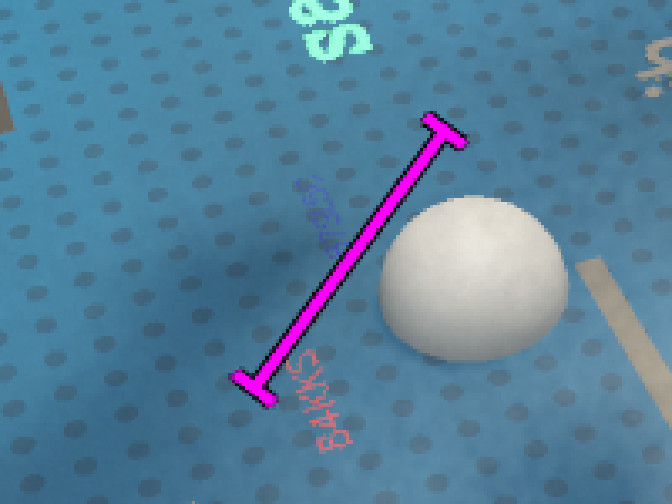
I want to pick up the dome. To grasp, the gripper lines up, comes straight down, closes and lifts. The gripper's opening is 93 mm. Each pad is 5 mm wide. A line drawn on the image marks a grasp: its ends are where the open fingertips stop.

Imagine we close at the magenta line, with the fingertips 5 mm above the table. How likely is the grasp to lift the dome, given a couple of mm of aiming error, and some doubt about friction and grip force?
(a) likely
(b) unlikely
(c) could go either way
b
